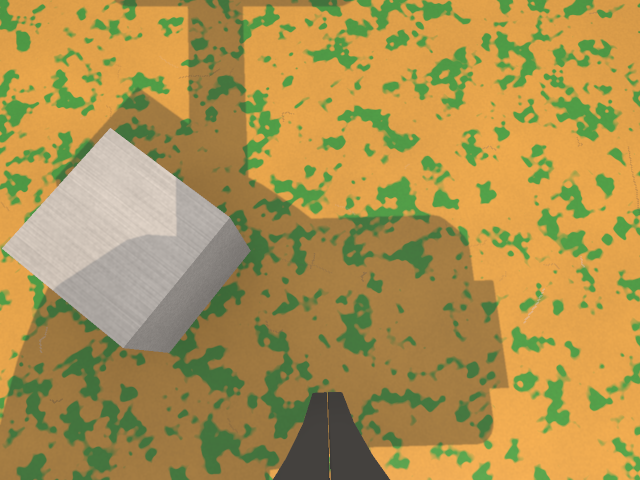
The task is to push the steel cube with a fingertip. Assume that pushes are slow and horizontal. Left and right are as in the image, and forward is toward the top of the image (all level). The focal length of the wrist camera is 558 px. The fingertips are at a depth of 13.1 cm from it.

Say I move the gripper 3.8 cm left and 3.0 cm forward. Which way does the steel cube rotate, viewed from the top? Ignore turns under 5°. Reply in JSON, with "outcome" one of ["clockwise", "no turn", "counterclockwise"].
{"outcome": "no turn"}

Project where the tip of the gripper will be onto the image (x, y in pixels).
(172, 274)

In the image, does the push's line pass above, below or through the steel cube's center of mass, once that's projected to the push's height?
Through it
